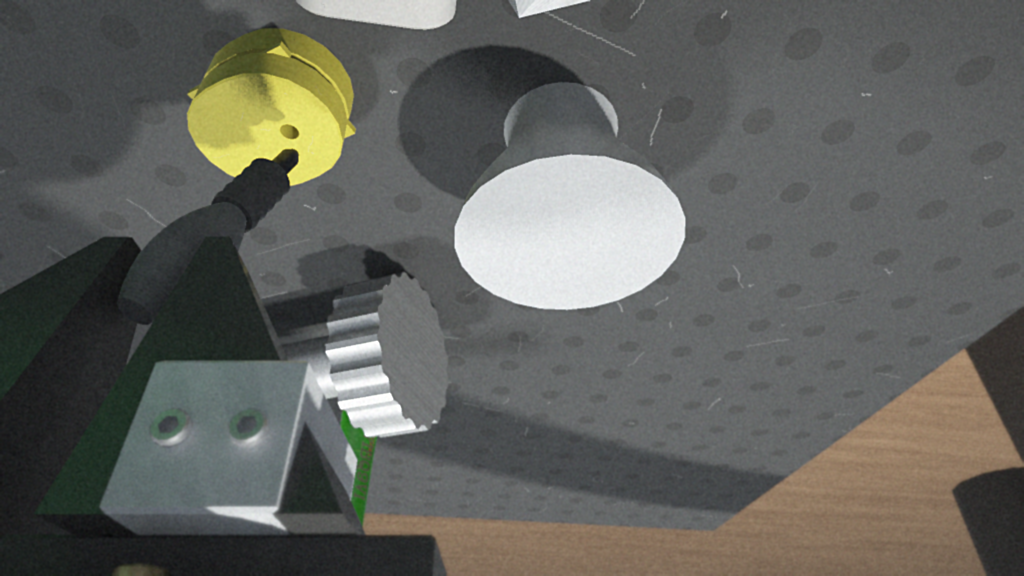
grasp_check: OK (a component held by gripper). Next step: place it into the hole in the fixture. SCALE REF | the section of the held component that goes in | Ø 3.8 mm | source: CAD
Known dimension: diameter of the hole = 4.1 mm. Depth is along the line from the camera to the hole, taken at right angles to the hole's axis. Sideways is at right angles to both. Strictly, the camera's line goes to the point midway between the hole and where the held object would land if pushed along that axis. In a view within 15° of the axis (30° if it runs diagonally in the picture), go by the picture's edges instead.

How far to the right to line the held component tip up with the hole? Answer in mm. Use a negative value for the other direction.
-2.1
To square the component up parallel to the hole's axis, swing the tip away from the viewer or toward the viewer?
toward
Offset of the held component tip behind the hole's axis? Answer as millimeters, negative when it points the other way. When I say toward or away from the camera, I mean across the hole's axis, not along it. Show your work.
Tip at x=294, y=152, hole at x=289, y=132
Gap along the axis ≈ 12.0 mm
Pushed straight in, it lands at x=306, y=114
Its miss has a component of 22.2 px toward the viewer
Scale that way ≈ 3.57 px/mm
Offset = 22.2 / 3.57 = 6.2 mm
So: -6.2
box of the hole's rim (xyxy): [279, 124, 299, 139]
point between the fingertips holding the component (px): x=179, y=250
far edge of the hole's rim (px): x=287, y=138
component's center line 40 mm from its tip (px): x=162, y=284
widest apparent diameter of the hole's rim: 21 px
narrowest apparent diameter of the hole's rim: 14 px
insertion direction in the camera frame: [0.00, -0.79, 0.61]
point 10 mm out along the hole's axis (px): x=279, y=163
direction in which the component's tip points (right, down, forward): [0.25, -0.65, 0.72]
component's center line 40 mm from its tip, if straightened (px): x=241, y=320
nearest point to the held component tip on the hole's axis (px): x=276, y=170
